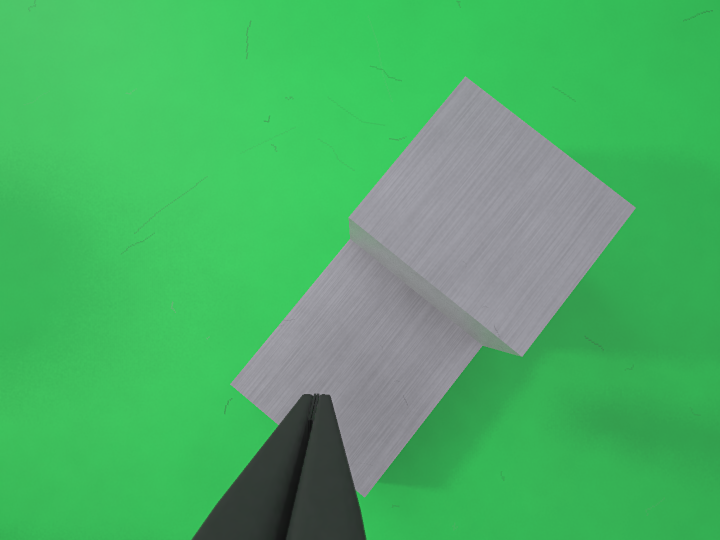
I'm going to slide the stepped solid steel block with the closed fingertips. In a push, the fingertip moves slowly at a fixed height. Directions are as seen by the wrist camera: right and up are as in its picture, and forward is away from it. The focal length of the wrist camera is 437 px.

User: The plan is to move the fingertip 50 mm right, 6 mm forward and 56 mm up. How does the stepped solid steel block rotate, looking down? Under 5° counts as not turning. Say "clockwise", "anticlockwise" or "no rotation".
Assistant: no rotation
